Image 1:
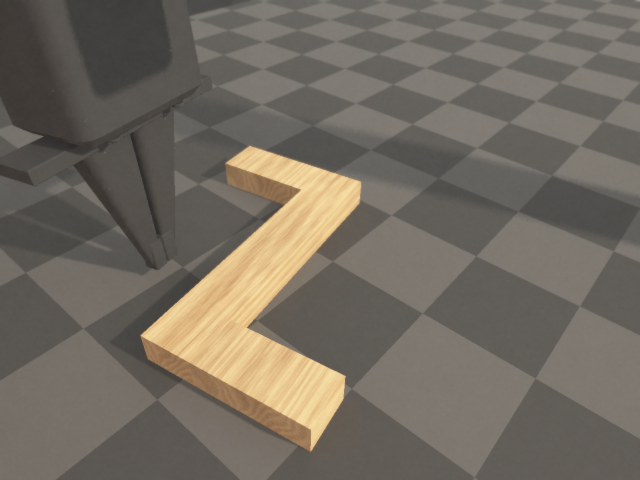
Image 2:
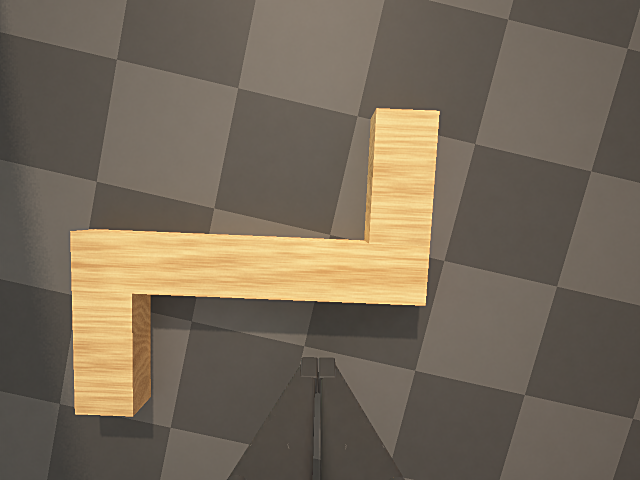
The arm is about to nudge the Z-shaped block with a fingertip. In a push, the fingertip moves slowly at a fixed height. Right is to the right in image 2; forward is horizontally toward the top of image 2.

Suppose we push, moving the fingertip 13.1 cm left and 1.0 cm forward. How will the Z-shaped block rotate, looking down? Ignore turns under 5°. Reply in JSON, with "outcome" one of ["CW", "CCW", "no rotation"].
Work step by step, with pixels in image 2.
The push goes from [318, 364] to [21, 342].
In image 2, it goes mostly left.
The center of mass is at [253, 265].
The push's line passes below the center of mass.
Pushing left, below the center of mass, turns it clockwise.
Answer: {"outcome": "CW"}
